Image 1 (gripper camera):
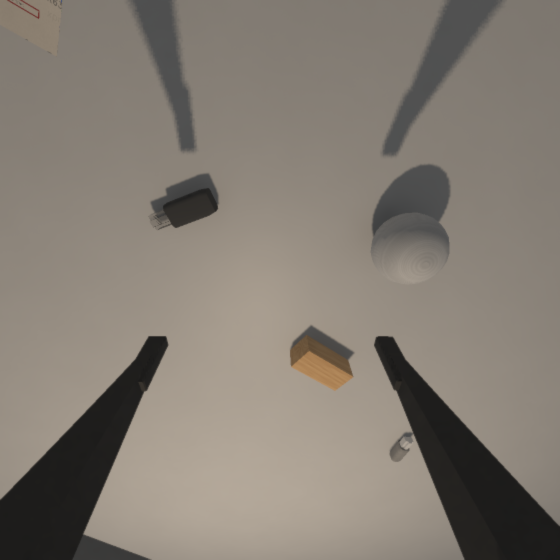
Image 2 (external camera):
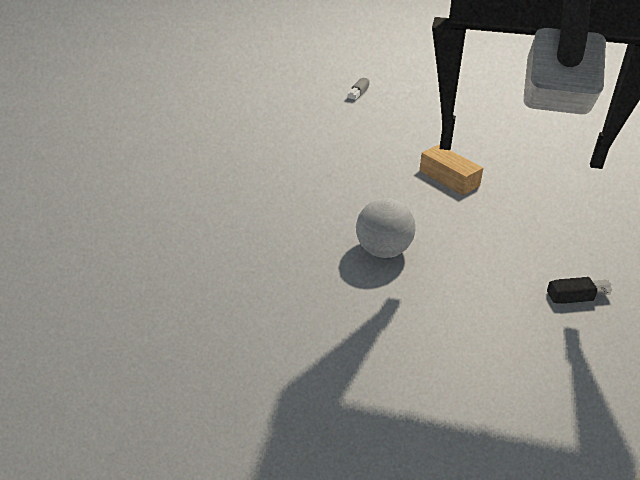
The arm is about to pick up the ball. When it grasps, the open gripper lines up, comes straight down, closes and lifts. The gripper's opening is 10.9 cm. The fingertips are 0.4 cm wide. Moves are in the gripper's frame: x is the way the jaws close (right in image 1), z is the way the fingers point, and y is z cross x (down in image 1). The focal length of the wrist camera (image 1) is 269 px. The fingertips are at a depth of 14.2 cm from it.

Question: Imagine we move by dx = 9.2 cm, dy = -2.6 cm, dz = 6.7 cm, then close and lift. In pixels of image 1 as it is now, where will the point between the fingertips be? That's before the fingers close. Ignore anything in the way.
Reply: (404, 245)

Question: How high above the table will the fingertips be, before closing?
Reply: 3.4 cm

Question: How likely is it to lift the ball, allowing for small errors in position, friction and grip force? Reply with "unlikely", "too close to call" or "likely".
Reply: too close to call

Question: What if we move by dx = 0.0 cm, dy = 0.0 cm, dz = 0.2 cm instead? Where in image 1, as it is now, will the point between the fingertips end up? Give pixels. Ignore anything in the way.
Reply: (272, 337)

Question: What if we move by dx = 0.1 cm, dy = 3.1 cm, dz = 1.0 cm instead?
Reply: (274, 366)

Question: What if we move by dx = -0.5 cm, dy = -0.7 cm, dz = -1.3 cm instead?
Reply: (260, 348)

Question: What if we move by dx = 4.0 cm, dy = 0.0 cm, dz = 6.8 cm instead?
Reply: (325, 276)
